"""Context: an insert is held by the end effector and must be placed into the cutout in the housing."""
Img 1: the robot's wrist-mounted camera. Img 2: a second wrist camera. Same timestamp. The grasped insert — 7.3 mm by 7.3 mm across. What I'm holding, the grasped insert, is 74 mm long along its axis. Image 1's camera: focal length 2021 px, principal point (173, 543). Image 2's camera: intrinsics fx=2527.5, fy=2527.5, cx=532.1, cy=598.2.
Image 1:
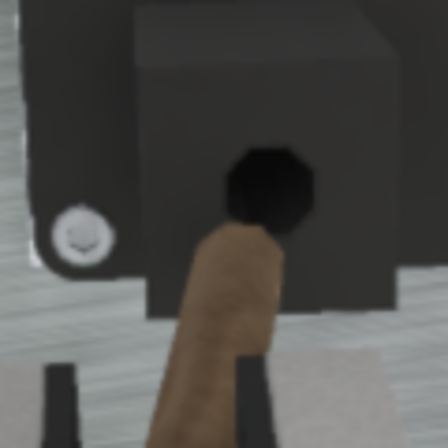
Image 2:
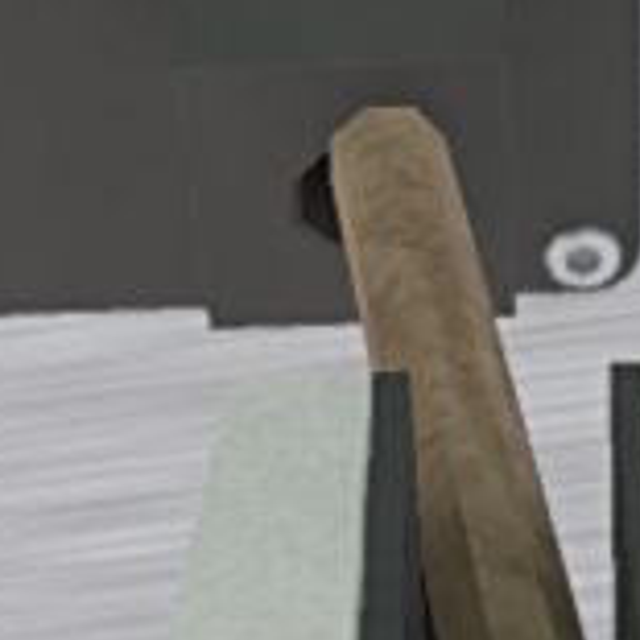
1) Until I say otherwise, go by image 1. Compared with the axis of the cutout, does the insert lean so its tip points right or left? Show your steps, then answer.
Tip at (239, 264)
30 mm back along its center line: (208, 414)
If it were straight, that would be at (261, 368)
The difference has a component of 52.1 px left
At about 14.12 px/mm, that's 52.1 / 14.12 = 3.7 mm
Its tail end leans asin(3.7 / 30) = 7° that way, so its tip points right
So: Right
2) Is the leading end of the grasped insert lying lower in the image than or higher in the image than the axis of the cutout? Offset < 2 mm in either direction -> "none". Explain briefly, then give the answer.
Tip at (239, 264), cutout at (270, 192)
Gap along the axis ≈ 2.7 mm
Pushed straight in, it lands at (238, 256)
Its miss has a component of 63.7 px down in the image
Scale that way ≈ 11.53 px/mm
Offset = 63.7 / 11.53 = 5.5 mm
So: Lower
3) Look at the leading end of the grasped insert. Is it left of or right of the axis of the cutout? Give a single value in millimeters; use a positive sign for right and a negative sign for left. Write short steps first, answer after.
Tip at (239, 264), cutout at (270, 192)
Gap along the axis ≈ 2.7 mm
Pushed straight in, it lands at (238, 256)
Its miss has a component of 31.1 px left
Scale that way ≈ 11.77 px/mm
Offset = 31.1 / 11.77 = 2.6 mm
So: -2.6
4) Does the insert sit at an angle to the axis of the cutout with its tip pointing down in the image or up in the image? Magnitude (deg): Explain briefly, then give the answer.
Tip at (239, 264)
30 mm back along its center line: (208, 414)
If it were straight, that would be at (261, 368)
The difference has a component of 48.4 px down in the image
At about 13.39 px/mm, that's 48.4 / 13.39 = 3.6 mm
Its tail end leans asin(3.6 / 30) = 7° that way, so its tip points up in the image
So: Up, 7°
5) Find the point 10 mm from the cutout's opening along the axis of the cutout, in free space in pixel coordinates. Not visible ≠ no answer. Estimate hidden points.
(278, 219)
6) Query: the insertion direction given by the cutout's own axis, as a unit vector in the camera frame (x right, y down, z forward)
[-0.02, -0.37, 0.93]
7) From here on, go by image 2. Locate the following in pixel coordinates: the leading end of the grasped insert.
(387, 155)
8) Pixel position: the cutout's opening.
(351, 201)
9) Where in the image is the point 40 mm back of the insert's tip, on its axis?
(471, 502)
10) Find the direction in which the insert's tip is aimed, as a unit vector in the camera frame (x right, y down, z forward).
[-0.16, -0.60, 0.78]
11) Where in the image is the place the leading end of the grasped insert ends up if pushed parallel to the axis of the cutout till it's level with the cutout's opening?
(387, 132)
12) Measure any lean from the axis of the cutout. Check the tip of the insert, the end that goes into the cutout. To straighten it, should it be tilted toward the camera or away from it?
Toward the camera
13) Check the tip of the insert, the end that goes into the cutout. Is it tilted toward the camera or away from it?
Away from it
